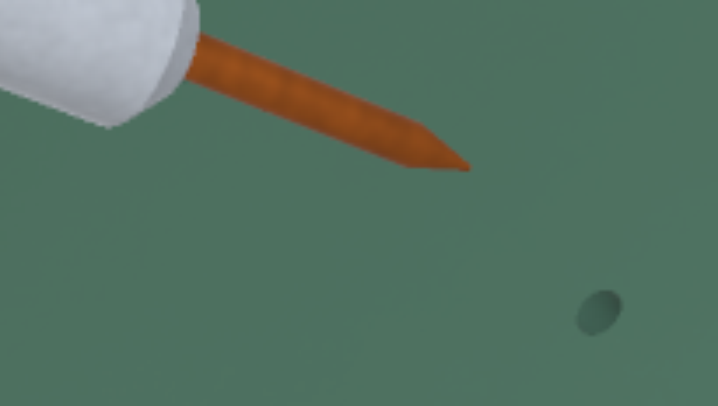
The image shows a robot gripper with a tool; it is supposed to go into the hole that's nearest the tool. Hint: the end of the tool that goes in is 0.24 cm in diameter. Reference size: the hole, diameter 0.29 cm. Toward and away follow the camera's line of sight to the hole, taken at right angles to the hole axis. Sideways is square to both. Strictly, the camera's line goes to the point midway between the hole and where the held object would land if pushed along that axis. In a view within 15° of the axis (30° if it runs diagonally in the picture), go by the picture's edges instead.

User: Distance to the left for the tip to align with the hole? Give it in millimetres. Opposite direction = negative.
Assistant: 0

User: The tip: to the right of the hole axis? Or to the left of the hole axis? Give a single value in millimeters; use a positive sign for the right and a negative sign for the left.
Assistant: 0

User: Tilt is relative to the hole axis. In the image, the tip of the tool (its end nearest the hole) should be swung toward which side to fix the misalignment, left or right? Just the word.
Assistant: left

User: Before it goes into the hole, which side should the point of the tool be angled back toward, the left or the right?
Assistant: It should be angled back toward the left.

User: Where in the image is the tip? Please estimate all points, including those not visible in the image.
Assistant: [468, 167]

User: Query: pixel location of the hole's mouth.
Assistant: [598, 312]

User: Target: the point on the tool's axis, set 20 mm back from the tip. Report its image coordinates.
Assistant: [127, 29]

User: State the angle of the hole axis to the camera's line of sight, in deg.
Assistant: 45.4 deg

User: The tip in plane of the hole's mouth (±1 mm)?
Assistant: No

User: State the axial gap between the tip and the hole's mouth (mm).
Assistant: 14 mm

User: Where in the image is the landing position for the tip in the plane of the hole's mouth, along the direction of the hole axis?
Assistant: [605, 309]
